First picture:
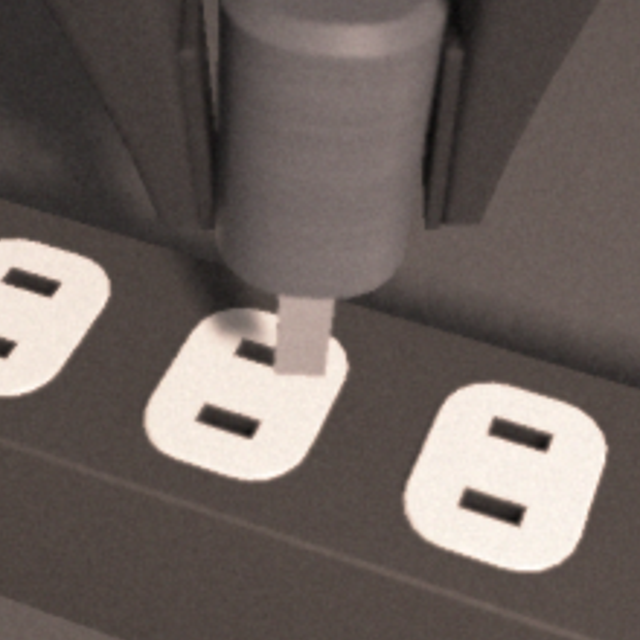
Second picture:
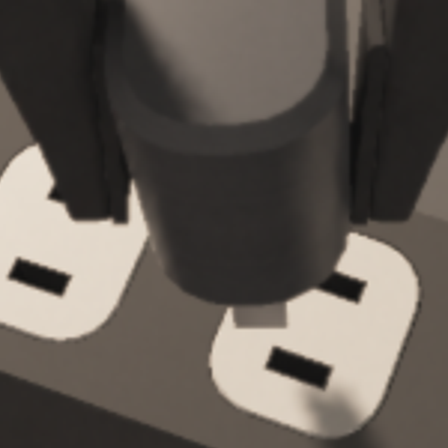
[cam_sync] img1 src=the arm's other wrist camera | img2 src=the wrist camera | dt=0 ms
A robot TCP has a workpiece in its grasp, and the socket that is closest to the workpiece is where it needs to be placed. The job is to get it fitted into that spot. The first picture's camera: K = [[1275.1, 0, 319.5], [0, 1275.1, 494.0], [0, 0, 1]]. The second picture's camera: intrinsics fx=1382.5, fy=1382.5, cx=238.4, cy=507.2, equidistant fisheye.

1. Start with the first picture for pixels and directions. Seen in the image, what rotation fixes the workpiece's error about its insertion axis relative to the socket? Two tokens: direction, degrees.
clockwise 21

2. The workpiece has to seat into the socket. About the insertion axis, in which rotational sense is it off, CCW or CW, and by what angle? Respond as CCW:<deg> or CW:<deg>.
CCW:21

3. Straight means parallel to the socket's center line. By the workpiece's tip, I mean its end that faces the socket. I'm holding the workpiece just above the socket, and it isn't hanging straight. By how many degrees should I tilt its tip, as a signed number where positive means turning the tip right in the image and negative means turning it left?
3°

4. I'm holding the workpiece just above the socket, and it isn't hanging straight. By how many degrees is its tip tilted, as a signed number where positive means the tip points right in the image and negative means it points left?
-3°

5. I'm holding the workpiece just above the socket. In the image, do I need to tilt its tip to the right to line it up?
Yes

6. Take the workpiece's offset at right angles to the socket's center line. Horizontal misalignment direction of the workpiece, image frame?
right

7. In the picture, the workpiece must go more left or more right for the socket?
More left

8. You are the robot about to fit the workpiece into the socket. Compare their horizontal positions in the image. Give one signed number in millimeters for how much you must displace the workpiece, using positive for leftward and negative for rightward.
+6.9 mm

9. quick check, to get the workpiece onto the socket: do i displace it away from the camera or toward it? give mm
away from the camera, 1.6 mm

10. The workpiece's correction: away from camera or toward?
Away from the camera.

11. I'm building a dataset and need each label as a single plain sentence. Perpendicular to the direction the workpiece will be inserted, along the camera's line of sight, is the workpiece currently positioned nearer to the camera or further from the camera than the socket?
It is positioned nearer to the camera.
